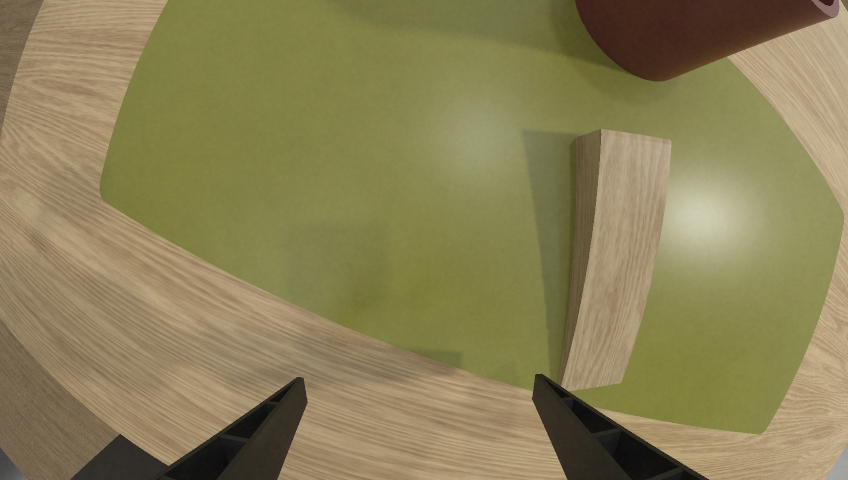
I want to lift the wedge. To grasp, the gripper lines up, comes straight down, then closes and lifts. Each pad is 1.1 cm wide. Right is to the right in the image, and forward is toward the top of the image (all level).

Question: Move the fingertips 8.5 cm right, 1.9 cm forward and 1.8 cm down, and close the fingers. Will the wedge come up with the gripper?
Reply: Yes.
